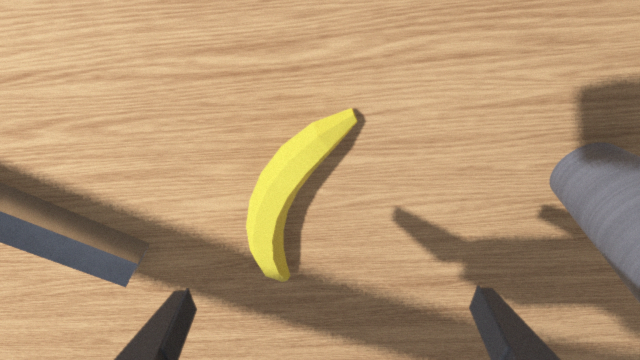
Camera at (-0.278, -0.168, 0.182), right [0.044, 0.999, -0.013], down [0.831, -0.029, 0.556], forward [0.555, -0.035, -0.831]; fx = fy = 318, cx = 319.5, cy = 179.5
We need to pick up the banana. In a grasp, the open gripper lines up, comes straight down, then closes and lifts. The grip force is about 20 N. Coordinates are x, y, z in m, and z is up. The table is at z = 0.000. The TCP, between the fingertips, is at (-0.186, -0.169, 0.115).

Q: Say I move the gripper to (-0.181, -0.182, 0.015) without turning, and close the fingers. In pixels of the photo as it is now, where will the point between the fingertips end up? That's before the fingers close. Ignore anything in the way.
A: (308, 160)

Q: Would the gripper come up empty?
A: Yes.

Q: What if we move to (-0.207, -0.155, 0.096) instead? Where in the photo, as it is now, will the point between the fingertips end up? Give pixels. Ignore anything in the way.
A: (369, 212)

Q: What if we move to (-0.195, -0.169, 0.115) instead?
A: (330, 280)

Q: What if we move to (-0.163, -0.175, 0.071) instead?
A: (319, 250)

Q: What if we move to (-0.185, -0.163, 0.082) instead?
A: (343, 231)

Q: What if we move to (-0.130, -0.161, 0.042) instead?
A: (343, 252)

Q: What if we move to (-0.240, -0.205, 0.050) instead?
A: (238, 82)

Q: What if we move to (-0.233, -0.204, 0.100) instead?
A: (211, 156)
